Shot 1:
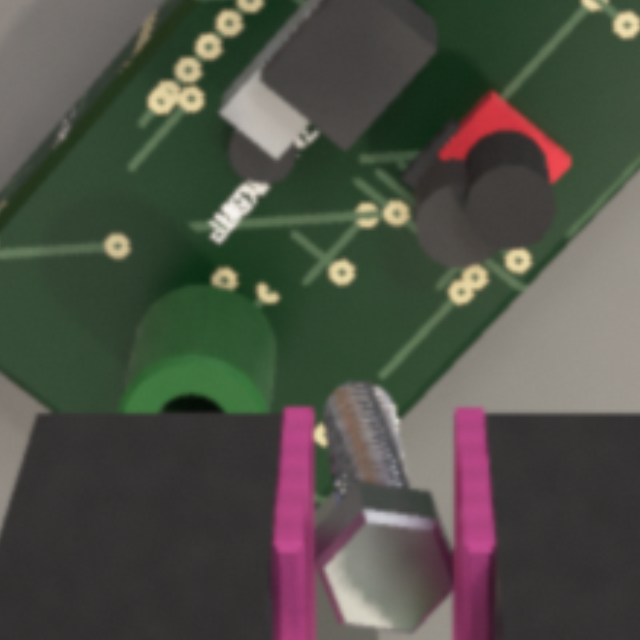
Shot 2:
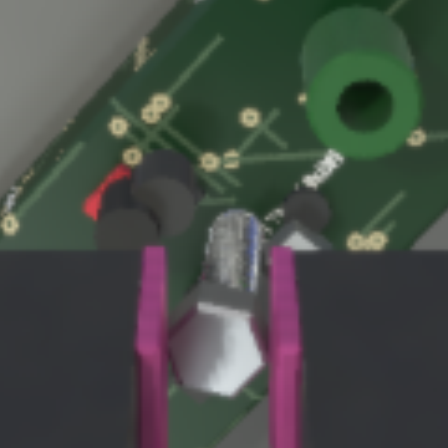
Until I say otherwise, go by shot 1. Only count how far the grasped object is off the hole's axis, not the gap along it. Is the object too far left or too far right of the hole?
right
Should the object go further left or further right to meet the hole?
left
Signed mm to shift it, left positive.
9.3 mm
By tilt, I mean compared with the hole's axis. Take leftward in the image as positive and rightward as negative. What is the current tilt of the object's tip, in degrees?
5°
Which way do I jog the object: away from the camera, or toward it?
away
